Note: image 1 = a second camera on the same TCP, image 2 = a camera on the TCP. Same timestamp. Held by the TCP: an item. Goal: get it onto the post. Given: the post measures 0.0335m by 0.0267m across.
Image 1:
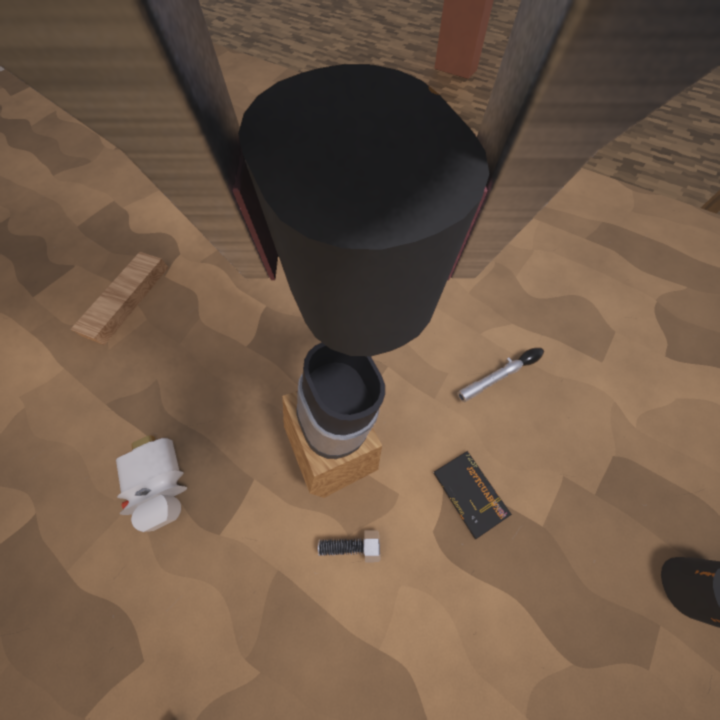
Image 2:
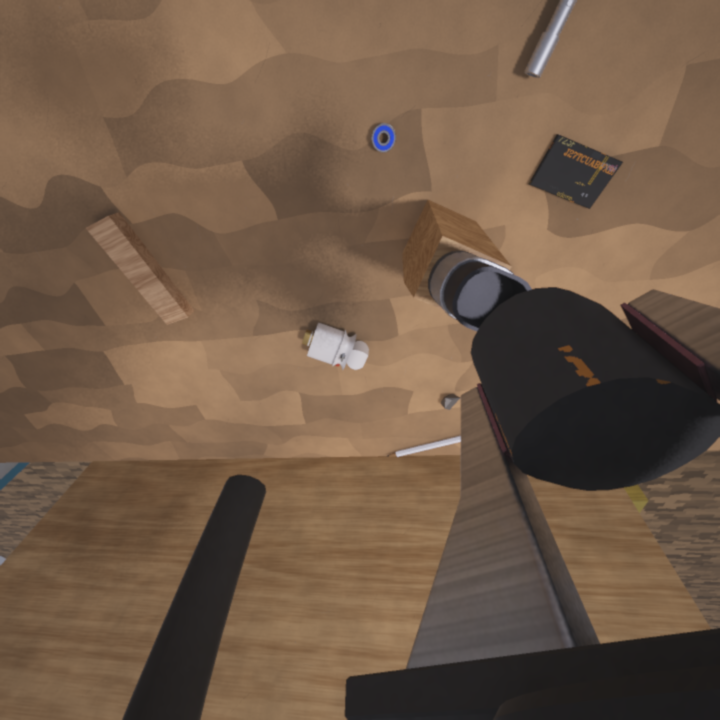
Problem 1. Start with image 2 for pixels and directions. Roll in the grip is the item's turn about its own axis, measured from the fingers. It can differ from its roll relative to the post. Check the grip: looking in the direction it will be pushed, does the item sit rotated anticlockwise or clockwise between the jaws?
It sits rotated anticlockwise between the jaws.

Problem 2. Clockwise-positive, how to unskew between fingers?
+25°

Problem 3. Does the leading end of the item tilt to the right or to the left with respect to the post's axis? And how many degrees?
1° right

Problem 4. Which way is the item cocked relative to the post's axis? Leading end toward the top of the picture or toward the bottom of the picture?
Up

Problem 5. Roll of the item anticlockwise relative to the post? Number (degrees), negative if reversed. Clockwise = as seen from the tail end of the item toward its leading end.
0

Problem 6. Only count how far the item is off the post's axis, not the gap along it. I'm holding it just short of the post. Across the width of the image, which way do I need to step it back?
To the right.

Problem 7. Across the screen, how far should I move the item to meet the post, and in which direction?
3.2 mm to the right
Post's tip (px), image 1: (344, 376)
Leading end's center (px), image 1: (359, 282)
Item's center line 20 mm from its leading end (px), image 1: (359, 220)
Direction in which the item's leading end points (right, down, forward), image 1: [0.00, 0.37, 0.93]
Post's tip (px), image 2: (492, 303)
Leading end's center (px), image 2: (540, 344)
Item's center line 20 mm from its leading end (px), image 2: (575, 392)
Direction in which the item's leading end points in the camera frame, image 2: [0.02, -0.62, 0.78]
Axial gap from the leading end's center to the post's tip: 45.2 mm
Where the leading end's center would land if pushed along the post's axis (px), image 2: (485, 304)
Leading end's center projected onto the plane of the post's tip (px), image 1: (337, 371)

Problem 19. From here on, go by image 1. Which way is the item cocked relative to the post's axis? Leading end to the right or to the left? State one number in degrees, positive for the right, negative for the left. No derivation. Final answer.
8
